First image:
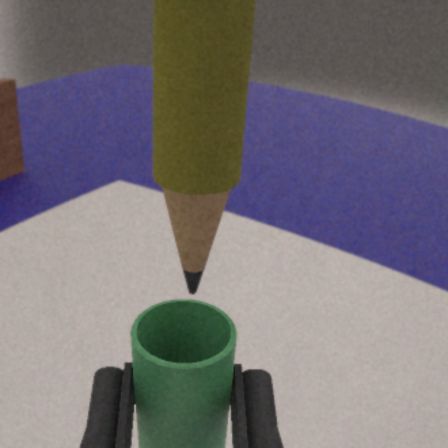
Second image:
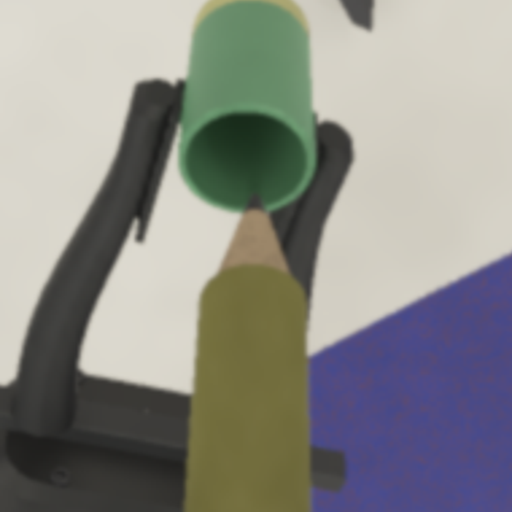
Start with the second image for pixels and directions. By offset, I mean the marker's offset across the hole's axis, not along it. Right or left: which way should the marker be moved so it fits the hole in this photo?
left
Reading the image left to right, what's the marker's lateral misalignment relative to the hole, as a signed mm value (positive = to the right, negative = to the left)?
+1.8 mm
